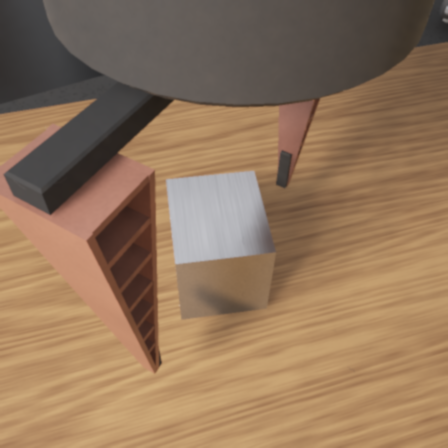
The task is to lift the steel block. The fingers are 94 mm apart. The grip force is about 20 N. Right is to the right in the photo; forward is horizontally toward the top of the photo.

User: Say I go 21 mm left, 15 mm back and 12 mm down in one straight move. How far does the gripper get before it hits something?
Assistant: About 16 mm
